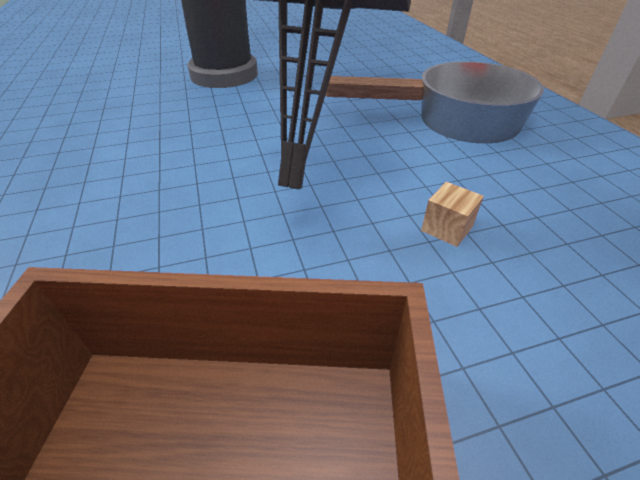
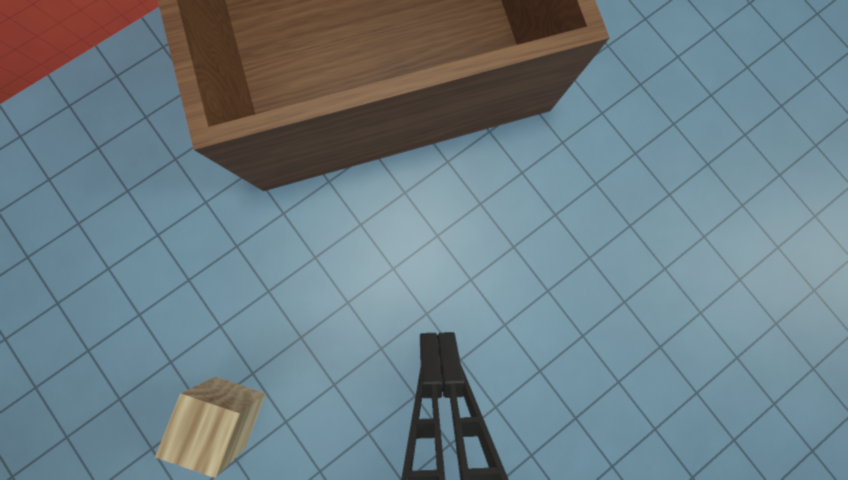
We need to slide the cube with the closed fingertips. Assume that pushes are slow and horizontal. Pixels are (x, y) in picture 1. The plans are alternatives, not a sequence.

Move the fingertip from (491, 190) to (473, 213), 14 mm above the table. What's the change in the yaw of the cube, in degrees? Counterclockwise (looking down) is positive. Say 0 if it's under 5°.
-14

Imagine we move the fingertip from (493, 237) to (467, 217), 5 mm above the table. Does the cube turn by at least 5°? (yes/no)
yes

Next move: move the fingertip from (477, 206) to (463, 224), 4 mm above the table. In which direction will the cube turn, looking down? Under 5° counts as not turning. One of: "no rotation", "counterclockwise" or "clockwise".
clockwise

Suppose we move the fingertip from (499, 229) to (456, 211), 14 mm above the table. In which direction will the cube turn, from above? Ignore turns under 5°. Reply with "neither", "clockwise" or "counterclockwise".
counterclockwise

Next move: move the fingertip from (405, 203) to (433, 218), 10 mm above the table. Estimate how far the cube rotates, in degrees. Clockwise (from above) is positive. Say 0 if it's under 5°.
-16

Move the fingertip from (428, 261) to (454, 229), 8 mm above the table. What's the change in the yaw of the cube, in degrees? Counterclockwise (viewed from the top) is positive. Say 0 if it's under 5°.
20

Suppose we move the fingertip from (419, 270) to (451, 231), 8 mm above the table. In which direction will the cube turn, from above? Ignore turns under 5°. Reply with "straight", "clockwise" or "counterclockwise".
counterclockwise

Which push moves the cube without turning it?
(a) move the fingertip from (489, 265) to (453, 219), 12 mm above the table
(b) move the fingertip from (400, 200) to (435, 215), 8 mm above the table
(b)

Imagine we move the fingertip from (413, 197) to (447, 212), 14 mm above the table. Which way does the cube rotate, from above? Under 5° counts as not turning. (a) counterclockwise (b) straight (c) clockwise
b
